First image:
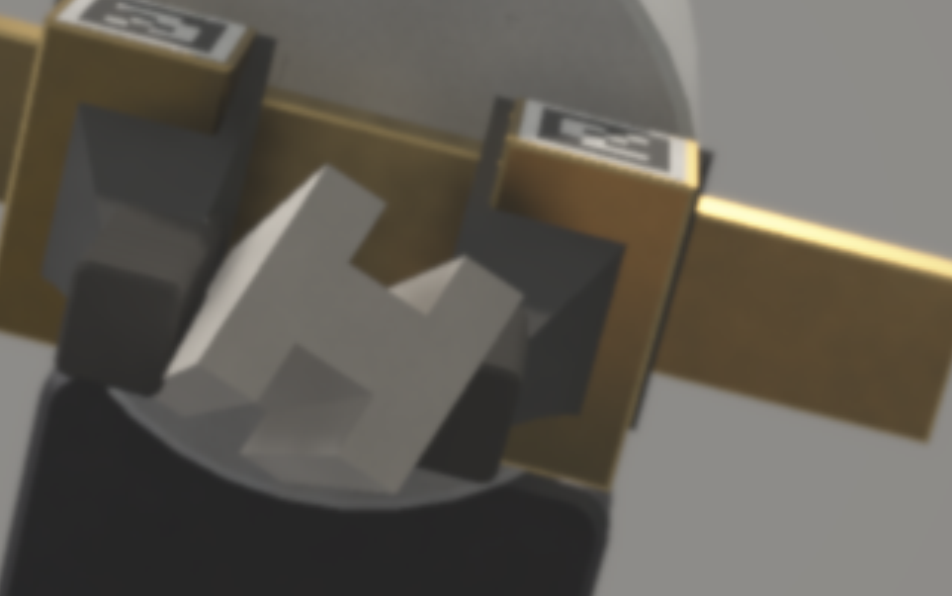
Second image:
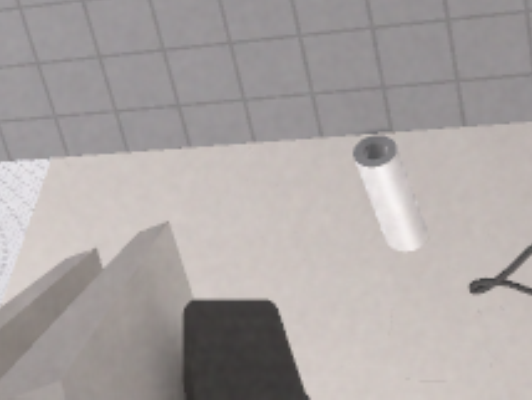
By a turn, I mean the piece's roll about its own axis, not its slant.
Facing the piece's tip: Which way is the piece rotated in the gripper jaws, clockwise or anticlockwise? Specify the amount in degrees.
Clockwise, 18°
